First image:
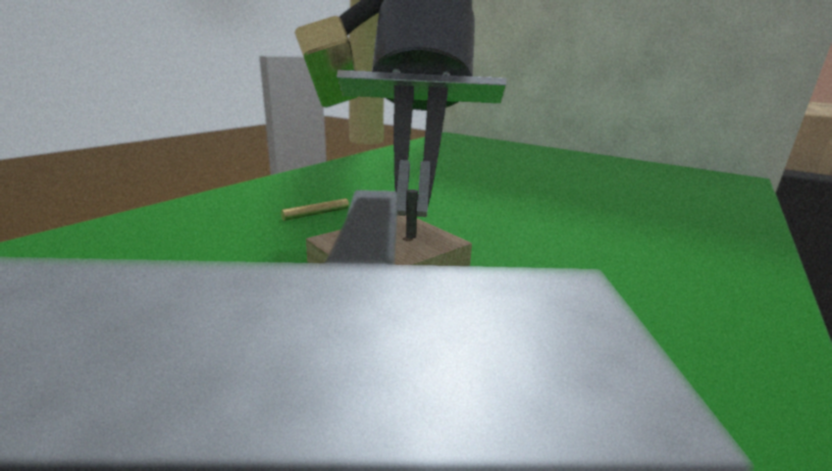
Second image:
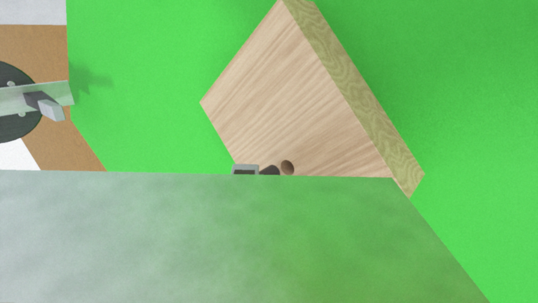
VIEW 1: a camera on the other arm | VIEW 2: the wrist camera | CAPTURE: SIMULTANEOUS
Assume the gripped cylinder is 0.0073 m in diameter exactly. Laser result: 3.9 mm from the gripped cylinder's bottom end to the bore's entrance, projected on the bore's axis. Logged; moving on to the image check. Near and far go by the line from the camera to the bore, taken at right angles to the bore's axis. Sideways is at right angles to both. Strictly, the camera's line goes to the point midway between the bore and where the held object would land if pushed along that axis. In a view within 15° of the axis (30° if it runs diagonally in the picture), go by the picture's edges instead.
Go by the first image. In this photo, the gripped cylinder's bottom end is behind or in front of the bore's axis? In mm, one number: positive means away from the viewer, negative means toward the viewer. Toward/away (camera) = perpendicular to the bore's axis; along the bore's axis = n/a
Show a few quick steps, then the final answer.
The first image: tip at (411,236), bore at (407,239)
The second image: tip at (273,172), bore at (287,167)
Let g be the gap along the axis, d the offset away from the first image's camera, and s the offset to the right in the first image
s ≈ 2.2 mm
In the first image it looks 1.6 mm out along the axis: 0.92 g + 0.4 d = 1.6
In the second image it looks 6.4 mm out along the axis: 0.68 g - 0.56 d + 0.47 s = 6.4
Solving: g = 3.9 mm, d = -4.9 mm
Answer: -4.9
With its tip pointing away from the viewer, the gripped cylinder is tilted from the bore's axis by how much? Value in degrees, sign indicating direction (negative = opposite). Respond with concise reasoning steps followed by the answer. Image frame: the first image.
Tip at (411,236)
30 mm back along its center line: (412,193)
If it were straight, that would be at (412,193)
The difference has a component of 0.5 px away from the viewer
At about 0.47 px/mm, that's 0.5 / 0.47 = 1.1 mm
Its tail end leans asin(1.1 / 30) = 2° that way, so its tip points toward the viewer
Answer: -2
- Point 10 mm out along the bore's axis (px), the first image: (408,225)
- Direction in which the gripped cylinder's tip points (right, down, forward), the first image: [-0.03, 0.93, 0.36]
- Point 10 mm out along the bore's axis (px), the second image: (273,175)
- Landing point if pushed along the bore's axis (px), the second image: (278,169)
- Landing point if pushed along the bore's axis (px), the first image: (410,242)
